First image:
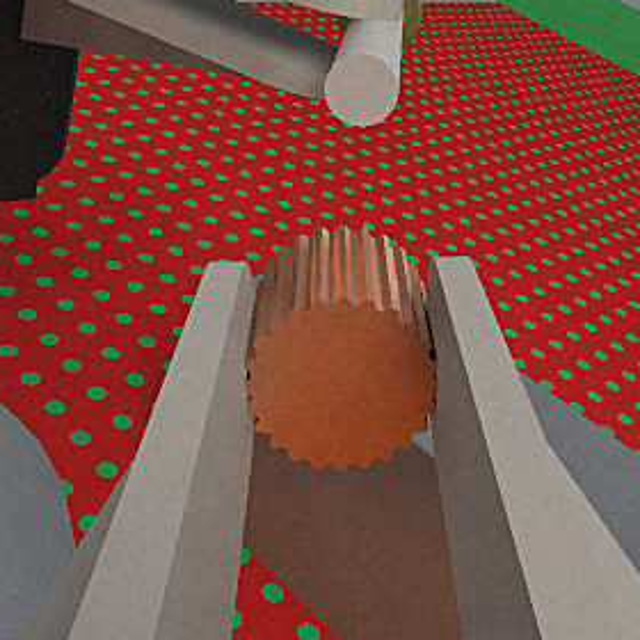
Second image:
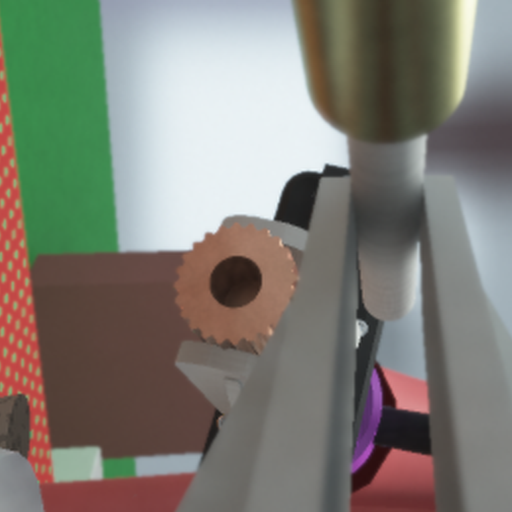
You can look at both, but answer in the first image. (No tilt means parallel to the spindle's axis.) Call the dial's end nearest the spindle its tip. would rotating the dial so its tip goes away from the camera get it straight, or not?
yes
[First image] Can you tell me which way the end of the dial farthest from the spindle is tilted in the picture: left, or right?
Right
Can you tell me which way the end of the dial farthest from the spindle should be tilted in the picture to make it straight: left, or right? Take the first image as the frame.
Left
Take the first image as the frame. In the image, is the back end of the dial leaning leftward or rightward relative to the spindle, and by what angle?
Rightward, 5°
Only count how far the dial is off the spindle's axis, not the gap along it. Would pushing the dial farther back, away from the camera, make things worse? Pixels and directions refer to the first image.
Yes
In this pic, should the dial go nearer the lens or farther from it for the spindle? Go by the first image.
Nearer
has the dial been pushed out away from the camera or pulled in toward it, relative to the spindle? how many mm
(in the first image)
pushed out away from the camera, 26.8 mm
